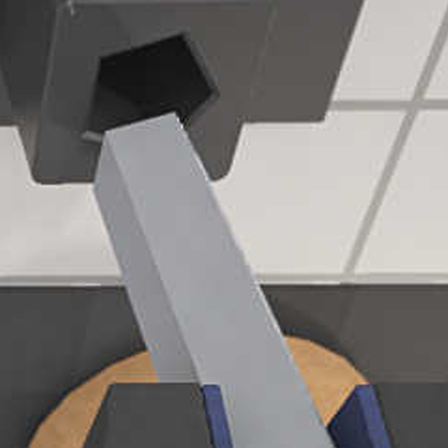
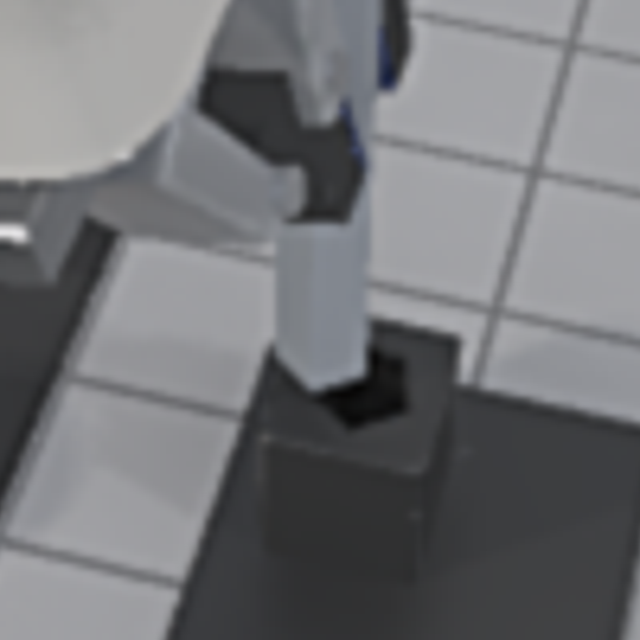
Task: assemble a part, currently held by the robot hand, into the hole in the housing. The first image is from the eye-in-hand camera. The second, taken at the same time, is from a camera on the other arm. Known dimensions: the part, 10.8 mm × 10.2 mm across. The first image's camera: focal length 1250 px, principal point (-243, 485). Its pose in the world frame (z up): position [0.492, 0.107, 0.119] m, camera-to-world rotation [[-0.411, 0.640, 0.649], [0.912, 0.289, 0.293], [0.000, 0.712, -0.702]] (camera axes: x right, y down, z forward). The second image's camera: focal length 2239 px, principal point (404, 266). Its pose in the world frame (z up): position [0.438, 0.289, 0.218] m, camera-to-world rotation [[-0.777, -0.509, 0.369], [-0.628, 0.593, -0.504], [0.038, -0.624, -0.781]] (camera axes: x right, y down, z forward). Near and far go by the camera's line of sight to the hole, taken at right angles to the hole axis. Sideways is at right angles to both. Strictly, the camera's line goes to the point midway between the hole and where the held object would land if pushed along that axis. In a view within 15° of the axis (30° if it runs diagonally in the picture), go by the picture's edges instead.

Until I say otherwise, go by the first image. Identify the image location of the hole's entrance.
(148, 97)
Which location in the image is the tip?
(144, 161)
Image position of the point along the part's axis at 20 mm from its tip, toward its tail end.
(193, 280)
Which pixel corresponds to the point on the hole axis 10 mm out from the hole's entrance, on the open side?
(171, 149)
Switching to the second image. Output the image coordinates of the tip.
(324, 352)
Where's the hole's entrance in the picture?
(362, 383)
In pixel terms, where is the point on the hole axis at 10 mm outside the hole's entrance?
(364, 332)
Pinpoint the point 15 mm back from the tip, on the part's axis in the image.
(325, 272)
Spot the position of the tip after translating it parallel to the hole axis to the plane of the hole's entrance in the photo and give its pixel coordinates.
(324, 373)
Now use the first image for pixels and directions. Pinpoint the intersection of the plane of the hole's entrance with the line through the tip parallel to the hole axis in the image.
(135, 140)
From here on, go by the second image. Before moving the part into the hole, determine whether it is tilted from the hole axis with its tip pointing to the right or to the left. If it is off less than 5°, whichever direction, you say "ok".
ok
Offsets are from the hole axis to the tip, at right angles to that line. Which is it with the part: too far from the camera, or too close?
Too far from the camera, 1 mm.
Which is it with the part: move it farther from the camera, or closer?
Move it closer to the camera, 1 mm.
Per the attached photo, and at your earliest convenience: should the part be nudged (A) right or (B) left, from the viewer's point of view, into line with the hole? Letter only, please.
A
